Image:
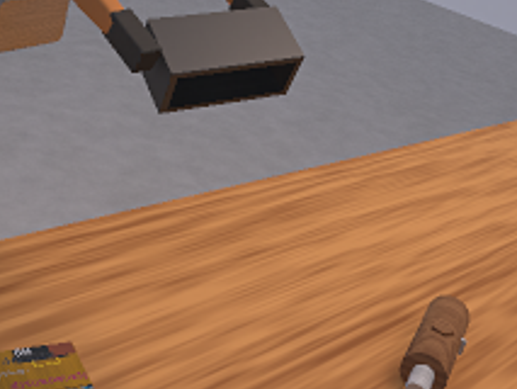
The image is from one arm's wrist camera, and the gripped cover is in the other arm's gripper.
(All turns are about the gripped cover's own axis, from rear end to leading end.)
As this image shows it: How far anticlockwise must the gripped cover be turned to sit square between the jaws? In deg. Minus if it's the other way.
-12
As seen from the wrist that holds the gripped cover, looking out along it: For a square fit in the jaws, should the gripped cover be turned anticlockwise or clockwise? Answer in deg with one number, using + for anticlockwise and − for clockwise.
12
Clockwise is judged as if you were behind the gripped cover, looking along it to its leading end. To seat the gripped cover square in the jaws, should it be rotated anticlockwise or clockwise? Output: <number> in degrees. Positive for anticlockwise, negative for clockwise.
12
